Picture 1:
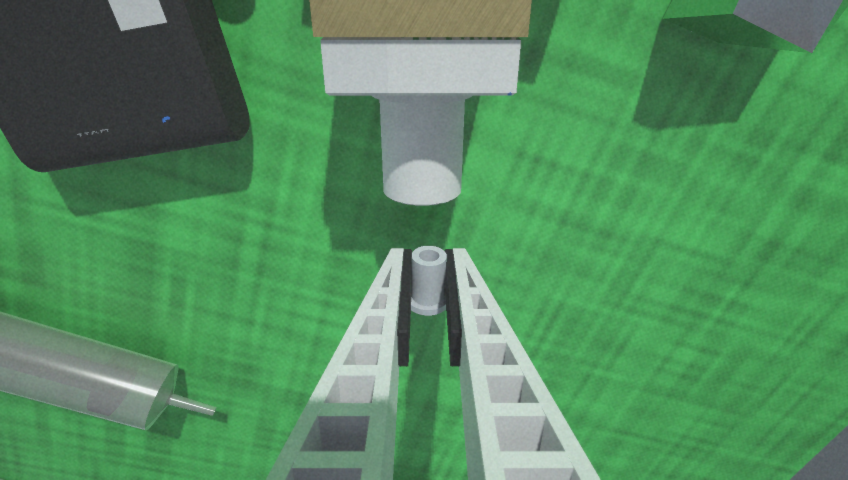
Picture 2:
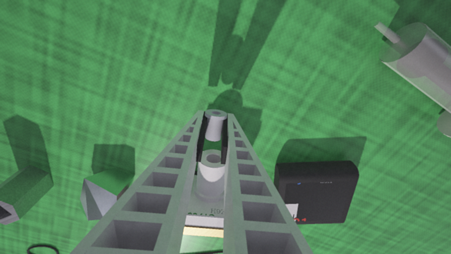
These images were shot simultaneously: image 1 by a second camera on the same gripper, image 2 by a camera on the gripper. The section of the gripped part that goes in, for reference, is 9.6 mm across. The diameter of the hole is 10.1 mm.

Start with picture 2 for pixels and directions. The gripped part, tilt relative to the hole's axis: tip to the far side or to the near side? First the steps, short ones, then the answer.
Tip at [213, 137]
10 mm back along its center line: [214, 122]
If it were straight, that would be at [214, 123]
The difference has a component of 0.7 px to the far side
At about 0.76 px/mm, that's 0.7 / 0.76 = 0.9 mm
Its tail end leans asin(0.9 / 10) = 5° that way, so its tip points to the near side
So: near side
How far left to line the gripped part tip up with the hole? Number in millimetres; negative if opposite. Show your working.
Tip at [213, 137], hole at [213, 157]
Gap along the axis ≈ 17.8 mm
Pushed straight in, it lands at [210, 160]
Its miss has a component of 2.8 px left
Scale that way ≈ 1.51 px/mm
Offset = 2.8 / 1.51 = 1.9 mm
So: -1.9
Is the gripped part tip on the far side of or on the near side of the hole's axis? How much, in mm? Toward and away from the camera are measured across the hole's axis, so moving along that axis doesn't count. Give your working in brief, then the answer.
Picture 2: tip at [213, 137], hole at [213, 157]
Picture 1: tip at [429, 255], hole at [422, 190]
Let g be the gap along the axis, d the offset away from picture 2's camera, and s the offset to the right in picture 2
s ≈ -1.8 mm
In picture 2 it looks 12.1 mm out along the axis: 0.81 g + 0.59 d = 12.1
In picture 1 it looks 17.9 mm out along the axis: 0.93 g - 0.37 d = 17.9
Solving: g = 17.7 mm, d = -3.8 mm
So: near side, 3.8 mm
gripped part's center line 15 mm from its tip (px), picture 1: [427, 297]
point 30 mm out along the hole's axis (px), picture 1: [422, 285]
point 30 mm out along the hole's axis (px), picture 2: [218, 117]
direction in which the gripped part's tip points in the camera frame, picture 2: [-0.14, 0.92, 0.37]
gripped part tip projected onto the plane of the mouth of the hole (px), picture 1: [429, 195]
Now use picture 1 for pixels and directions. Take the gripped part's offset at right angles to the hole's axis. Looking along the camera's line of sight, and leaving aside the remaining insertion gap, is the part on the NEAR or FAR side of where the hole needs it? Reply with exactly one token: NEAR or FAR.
NEAR
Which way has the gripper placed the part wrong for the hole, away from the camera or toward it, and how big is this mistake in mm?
Toward the camera, 3.7 mm.
